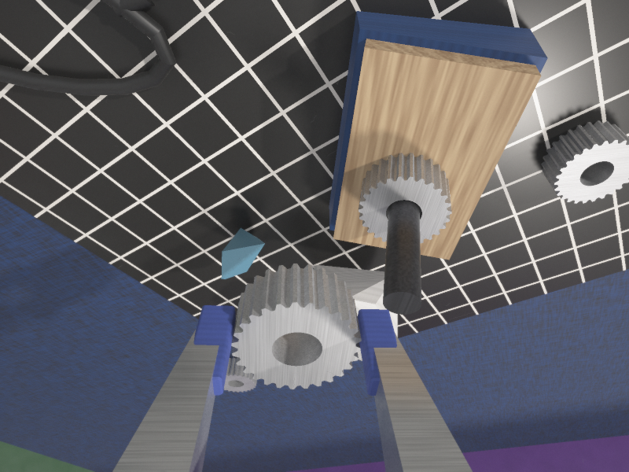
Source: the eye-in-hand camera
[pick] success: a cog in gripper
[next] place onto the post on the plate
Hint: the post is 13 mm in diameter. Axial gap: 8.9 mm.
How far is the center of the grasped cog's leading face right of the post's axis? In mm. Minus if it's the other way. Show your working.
Leading end at [297, 309], post at [401, 303]
Gap along the axis ≈ 8.9 mm
Pushed straight on, it lands at [302, 288]
Its miss has a component of 100.7 px left
Scale that way ≈ 2.92 px/mm
Offset = 100.7 / 2.92 = 34.5 mm
Answer: -34.5
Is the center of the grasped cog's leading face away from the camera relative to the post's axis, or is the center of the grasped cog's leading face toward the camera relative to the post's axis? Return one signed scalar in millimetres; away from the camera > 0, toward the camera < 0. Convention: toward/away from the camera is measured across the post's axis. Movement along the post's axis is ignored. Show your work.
Leading end at [297, 309], post at [401, 303]
Gap along the axis ≈ 8.9 mm
Pushed straight on, it lands at [302, 288]
Its miss has a component of 1.1 px toward the camera
Scale that way ≈ 1.74 px/mm
Offset = 1.1 / 1.74 = 0.6 mm
Answer: -0.6
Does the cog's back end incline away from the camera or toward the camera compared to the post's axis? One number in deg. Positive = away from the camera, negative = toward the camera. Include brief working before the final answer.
Leading end at [297, 309]
10 mm back along its center line: [297, 332]
If it were straight, that would be at [290, 335]
The difference has a component of 3.3 px toward the camera
At about 1.68 px/mm, that's 3.3 / 1.68 = 2.0 mm
Its back end leans asin(2.0 / 10) = 12° that way, so its leading end points away from the camera
Answer: -12
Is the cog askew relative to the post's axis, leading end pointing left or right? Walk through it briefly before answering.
Leading end at [297, 309]
10 mm back along its center line: [297, 332]
If it were straight, that would be at [290, 335]
The difference has a component of 6.4 px right
At about 3.17 px/mm, that's 6.4 / 3.17 = 2.0 mm
Its back end leans asin(2.0 / 10) = 12° that way, so its leading end points left
Answer: Left
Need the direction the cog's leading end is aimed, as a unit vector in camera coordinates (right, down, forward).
[-0.05, -0.56, 0.82]
